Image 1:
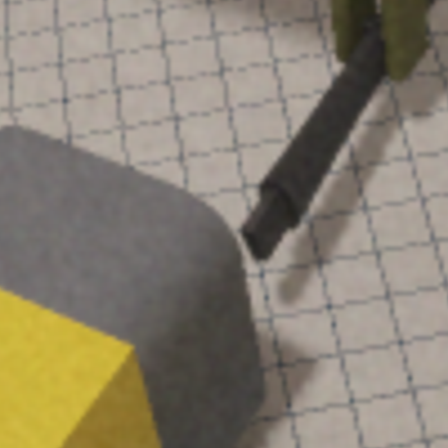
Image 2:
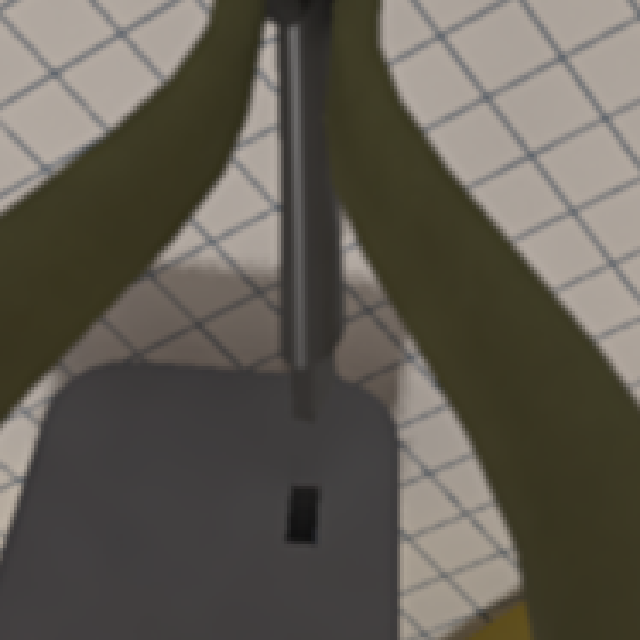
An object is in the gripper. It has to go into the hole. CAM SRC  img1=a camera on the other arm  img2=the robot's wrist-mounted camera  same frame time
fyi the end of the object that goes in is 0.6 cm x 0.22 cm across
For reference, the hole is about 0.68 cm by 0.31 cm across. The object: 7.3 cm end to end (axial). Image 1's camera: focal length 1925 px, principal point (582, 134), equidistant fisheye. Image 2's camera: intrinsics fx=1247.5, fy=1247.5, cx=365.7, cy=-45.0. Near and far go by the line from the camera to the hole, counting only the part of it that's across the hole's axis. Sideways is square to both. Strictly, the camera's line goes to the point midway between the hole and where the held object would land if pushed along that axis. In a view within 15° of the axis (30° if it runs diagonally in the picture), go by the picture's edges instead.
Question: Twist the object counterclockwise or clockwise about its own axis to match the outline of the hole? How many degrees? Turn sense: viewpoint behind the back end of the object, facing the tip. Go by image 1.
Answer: counterclockwise, 18 deg

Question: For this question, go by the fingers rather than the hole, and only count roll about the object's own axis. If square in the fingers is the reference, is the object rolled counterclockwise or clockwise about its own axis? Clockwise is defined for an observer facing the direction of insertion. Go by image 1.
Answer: clockwise

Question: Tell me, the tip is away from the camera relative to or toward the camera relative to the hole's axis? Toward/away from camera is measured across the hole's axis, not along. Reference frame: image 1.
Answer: away

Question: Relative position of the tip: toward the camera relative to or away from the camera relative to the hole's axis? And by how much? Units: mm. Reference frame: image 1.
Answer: away, 1 mm

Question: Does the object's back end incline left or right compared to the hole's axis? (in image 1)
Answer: left

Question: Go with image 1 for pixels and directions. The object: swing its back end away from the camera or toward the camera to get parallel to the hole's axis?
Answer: toward

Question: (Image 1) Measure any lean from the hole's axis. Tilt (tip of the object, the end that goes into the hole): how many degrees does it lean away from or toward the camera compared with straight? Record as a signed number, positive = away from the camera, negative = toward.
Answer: -6°

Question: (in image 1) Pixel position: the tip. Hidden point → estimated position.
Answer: (253, 247)

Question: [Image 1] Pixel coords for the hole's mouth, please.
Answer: (194, 318)

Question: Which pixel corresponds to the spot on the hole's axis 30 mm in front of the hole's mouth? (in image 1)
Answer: (305, 168)

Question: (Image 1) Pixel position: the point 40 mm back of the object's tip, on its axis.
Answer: (367, 67)

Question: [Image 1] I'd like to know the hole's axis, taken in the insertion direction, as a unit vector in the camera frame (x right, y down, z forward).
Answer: [-0.41, 0.66, -0.63]

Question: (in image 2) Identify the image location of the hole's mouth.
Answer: (303, 513)

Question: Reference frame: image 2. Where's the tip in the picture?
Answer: (314, 400)

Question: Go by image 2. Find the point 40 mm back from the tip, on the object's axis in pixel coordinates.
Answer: (305, 40)

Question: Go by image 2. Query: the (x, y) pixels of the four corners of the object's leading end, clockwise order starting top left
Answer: (315, 376), (336, 381), (314, 425), (292, 419)

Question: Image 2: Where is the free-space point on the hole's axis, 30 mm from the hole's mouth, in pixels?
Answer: (325, 295)

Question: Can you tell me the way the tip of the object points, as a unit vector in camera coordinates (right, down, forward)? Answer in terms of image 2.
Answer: [0.00, 0.91, 0.42]

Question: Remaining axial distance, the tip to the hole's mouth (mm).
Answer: 15 mm

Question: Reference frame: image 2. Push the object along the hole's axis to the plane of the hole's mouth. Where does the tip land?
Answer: (304, 502)

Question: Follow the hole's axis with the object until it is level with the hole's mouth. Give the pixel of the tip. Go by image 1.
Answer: (196, 324)

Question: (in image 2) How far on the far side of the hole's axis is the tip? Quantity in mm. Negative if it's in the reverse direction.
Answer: 1

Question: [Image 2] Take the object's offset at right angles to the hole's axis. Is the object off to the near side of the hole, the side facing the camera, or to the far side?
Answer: far
